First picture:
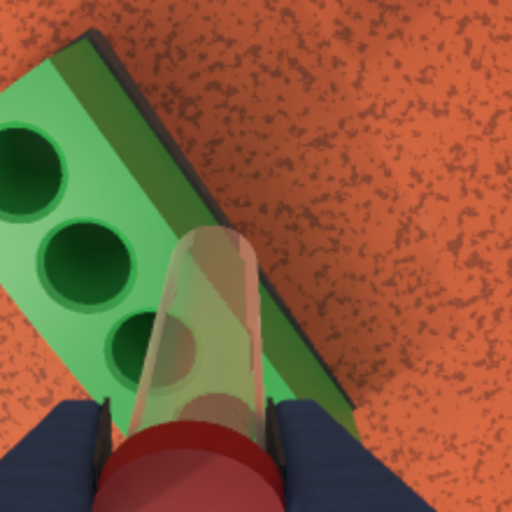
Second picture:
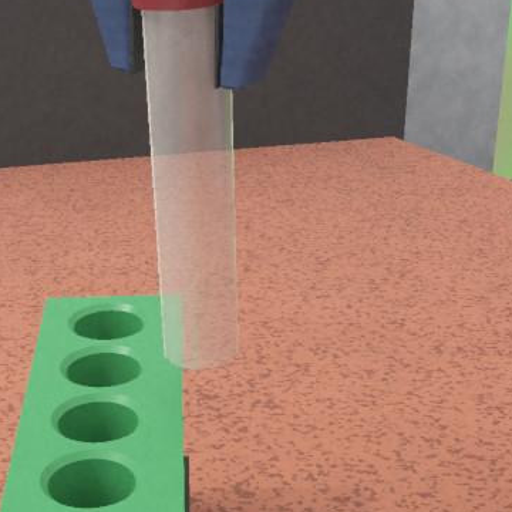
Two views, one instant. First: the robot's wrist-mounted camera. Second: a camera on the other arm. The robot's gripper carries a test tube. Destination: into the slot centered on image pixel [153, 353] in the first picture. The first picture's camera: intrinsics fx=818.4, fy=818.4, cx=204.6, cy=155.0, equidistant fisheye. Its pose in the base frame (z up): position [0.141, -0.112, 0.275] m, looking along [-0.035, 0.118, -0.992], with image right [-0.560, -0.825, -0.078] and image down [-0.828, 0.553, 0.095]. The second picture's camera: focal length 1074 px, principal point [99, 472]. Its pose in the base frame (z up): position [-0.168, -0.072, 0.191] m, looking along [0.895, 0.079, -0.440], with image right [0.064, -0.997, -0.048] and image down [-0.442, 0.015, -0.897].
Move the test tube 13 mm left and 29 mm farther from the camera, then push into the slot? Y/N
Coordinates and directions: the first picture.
No. Tilt the test tube's back end 3° right, pivoting on its leading end. Then make that move, and slide it straight in.
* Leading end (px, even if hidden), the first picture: [213, 265]
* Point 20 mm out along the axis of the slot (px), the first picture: [149, 390]
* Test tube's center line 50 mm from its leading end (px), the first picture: [204, 361]
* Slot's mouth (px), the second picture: [97, 416]
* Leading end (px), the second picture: [201, 355]
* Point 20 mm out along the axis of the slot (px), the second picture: [93, 351]
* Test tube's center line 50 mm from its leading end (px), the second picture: [193, 175]
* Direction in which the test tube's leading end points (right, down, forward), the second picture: [0.09, 0.84, 0.54]
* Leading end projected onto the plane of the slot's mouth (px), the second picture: [201, 387]
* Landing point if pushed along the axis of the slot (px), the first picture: [213, 250]
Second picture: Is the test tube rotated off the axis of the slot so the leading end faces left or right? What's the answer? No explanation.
Right
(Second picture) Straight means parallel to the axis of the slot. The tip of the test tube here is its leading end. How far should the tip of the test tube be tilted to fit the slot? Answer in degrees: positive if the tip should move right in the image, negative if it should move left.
-2°
